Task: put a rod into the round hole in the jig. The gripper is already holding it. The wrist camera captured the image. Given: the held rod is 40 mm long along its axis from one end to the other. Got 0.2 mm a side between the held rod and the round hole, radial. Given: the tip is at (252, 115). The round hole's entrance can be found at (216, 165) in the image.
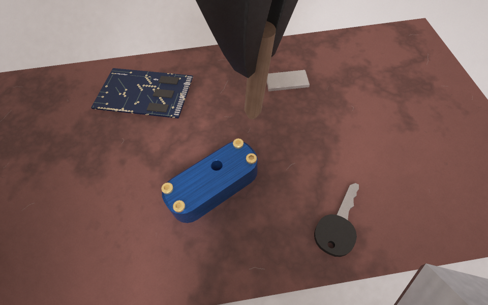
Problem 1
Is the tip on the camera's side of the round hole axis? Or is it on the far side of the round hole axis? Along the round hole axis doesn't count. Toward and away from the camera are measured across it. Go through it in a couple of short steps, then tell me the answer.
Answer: Tip at (252, 115), round hole at (216, 165)
Gap along the axis ≈ 64.6 mm
Pushed straight in, it lands at (254, 186)
Its miss has a component of 26.6 px towards the camera
Scale that way ≈ 1.54 px/mm
Offset = 26.6 / 1.54 = 17.3 mm
Final answer: camera's side
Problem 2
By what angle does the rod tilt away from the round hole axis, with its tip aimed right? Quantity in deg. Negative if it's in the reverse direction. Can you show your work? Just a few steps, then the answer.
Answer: Tip at (252, 115)
30 mm back along its center line: (260, 56)
If it were straight, that would be at (250, 50)
The difference has a component of 8.2 px right
At about 3.44 px/mm, that's 8.2 / 3.44 = 2.4 mm
Its back end leans asin(2.4 / 30) = 5° that way, so its tip points left
Final answer: -5
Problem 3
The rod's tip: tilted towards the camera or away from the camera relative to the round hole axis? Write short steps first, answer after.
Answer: Tip at (252, 115)
30 mm back along its center line: (260, 56)
If it were straight, that would be at (250, 50)
The difference has a component of 6.7 px towards the camera
At about 2.39 px/mm, that's 6.7 / 2.39 = 2.8 mm
Its back end leans asin(2.8 / 30) = 5° that way, so its tip points away from the camera
Final answer: away
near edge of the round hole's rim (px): (217, 170)
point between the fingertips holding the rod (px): (255, 63)
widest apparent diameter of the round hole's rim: 11 px
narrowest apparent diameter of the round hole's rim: 10 px
